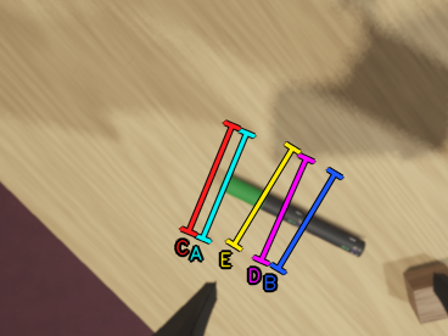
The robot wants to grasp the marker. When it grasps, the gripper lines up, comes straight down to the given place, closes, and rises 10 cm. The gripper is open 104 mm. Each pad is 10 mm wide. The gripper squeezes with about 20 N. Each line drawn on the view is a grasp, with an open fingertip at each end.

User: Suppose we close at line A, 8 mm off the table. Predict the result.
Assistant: It's held firmly, and lifts cleanly.
